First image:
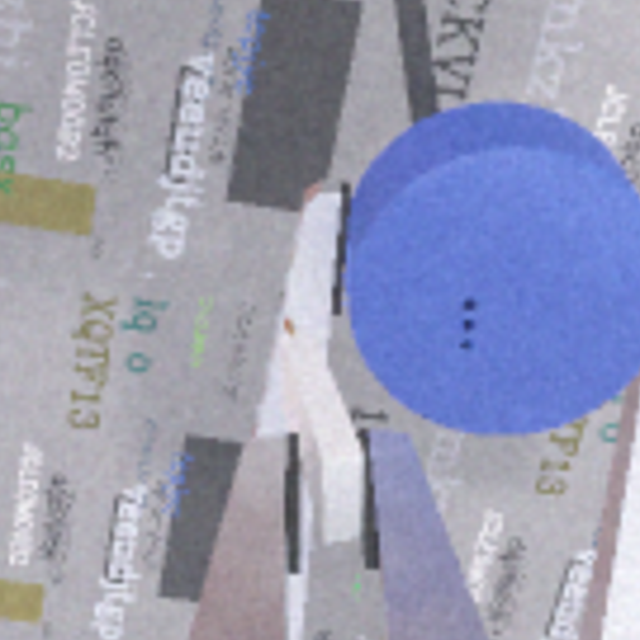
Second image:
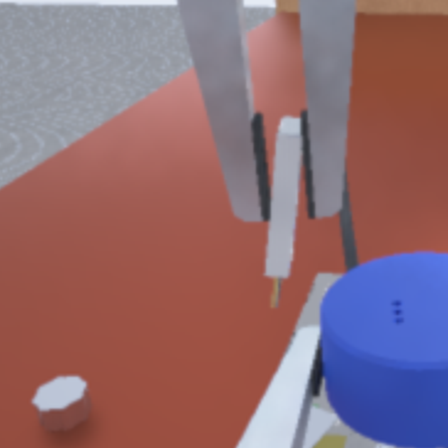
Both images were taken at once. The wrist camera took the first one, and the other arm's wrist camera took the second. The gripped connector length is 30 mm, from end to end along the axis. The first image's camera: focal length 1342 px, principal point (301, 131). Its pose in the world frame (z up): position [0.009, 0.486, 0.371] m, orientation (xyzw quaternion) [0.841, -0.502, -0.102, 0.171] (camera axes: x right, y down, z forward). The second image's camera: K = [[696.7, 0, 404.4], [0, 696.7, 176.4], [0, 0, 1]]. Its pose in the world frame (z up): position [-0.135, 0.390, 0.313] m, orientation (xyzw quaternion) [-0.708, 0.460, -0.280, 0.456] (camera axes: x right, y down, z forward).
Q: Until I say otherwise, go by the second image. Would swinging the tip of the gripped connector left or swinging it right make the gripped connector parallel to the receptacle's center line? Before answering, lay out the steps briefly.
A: Tip at (276, 298)
20 mm back along its center line: (286, 184)
If it were straight, that would be at (264, 184)
The difference has a component of 22.2 px right
At about 6.65 px/mm, that's 22.2 / 6.65 = 3.3 mm
Its rear end leans asin(3.3 / 20) = 9° that way, so its tip points left
Final answer: Right

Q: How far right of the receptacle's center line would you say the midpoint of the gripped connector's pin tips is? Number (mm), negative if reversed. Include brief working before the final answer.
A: Tip at (276, 298), receptacle at (397, 311)
Gap along the axis ≈ 3.7 mm
Pushed straight in, it lands at (278, 317)
Its miss has a component of 119.8 px left
Scale that way ≈ 6.08 px/mm
Offset = 119.8 / 6.08 = 19.7 mm
Final answer: -19.7

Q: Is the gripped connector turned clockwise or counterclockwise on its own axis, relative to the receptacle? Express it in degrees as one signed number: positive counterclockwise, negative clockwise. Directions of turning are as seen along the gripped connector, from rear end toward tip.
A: 1

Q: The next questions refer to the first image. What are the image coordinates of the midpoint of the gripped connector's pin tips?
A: (288, 342)

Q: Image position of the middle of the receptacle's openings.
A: (468, 326)

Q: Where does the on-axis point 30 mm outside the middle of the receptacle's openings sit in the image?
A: (509, 485)

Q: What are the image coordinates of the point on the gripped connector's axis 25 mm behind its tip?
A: (334, 472)

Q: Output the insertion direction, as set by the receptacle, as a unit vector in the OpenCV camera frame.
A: [-0.01, -0.34, 0.94]

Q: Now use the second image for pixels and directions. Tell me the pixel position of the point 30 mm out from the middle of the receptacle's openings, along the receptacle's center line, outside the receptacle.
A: (392, 140)

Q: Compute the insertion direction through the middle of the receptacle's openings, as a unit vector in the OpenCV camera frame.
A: [0.02, 0.93, 0.38]

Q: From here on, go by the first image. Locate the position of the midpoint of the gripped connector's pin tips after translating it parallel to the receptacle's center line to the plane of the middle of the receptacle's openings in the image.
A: (288, 326)

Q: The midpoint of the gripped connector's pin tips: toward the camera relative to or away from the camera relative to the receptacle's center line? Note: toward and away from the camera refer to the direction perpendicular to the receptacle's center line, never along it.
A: Toward

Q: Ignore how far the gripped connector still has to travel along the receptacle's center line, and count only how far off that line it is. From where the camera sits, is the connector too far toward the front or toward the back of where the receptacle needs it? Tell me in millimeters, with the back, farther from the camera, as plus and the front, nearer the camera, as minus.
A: -2.7 mm
